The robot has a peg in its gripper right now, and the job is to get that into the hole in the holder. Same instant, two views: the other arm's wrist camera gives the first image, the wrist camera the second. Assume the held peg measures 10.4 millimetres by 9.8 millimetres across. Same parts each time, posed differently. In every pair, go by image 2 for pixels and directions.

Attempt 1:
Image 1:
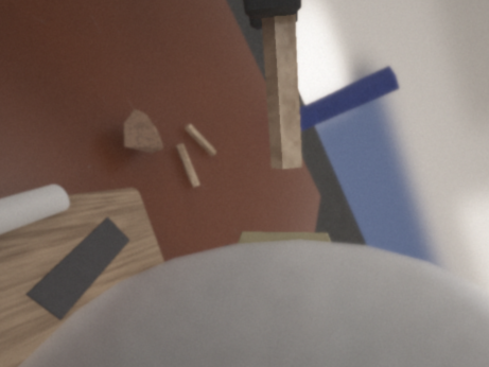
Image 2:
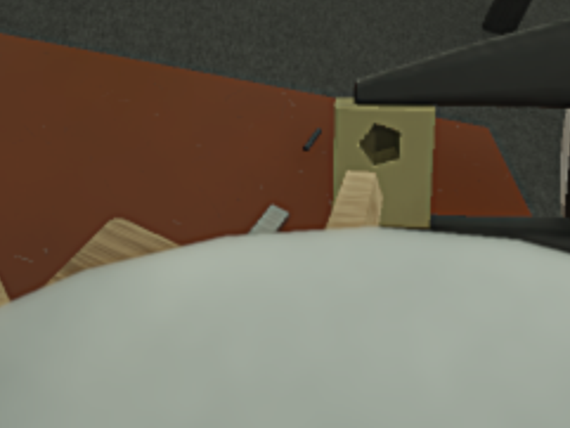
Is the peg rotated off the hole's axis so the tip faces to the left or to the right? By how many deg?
right, 5 deg
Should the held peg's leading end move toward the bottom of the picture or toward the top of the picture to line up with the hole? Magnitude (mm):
up, 6 mm
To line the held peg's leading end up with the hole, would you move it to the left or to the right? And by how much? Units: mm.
right, 6 mm
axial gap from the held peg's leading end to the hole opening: 26 mm

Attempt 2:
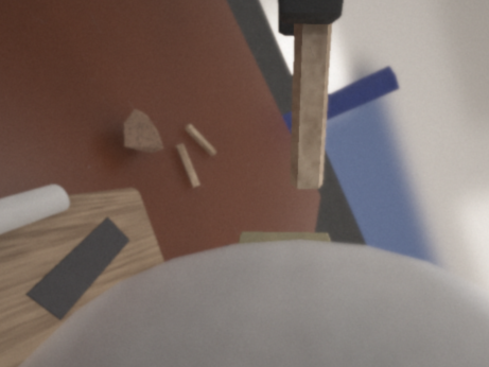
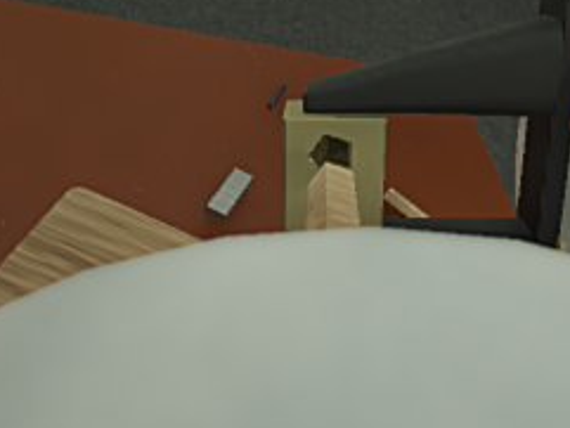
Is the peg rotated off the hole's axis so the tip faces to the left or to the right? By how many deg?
0 deg
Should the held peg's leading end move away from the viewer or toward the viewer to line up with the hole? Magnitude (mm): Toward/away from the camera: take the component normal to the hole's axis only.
0 mm
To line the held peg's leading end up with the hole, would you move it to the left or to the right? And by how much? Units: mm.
0 mm
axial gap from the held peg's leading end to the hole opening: 21 mm

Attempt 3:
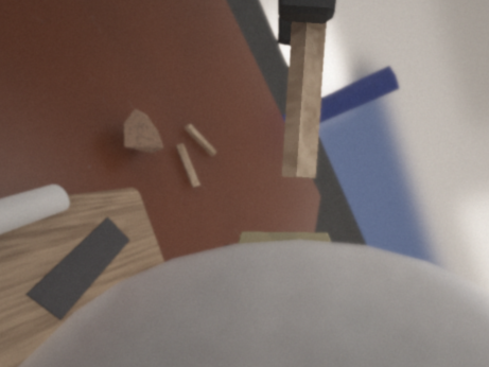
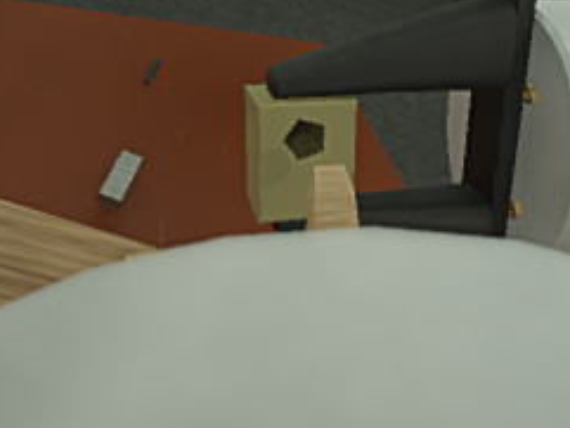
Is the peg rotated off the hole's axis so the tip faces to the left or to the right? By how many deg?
right, 14 deg
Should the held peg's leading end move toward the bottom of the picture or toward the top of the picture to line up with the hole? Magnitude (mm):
up, 2 mm
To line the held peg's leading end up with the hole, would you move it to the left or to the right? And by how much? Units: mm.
0 mm
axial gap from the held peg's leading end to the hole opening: 24 mm

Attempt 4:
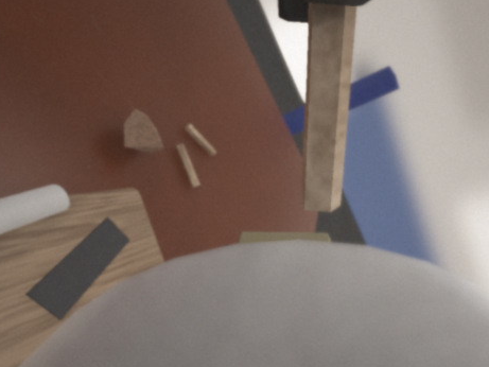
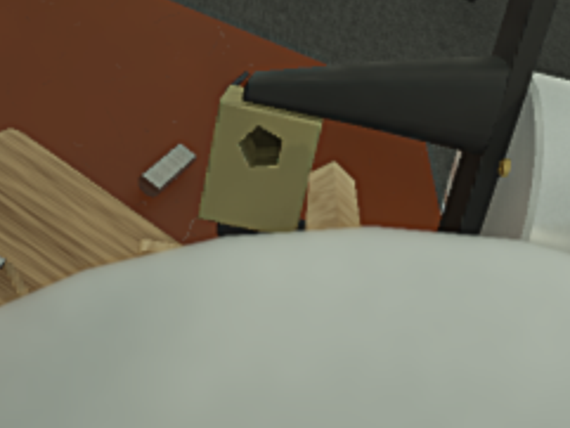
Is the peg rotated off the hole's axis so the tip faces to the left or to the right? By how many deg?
0 deg
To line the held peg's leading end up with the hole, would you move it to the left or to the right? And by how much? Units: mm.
left, 18 mm
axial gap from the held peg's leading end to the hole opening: 20 mm
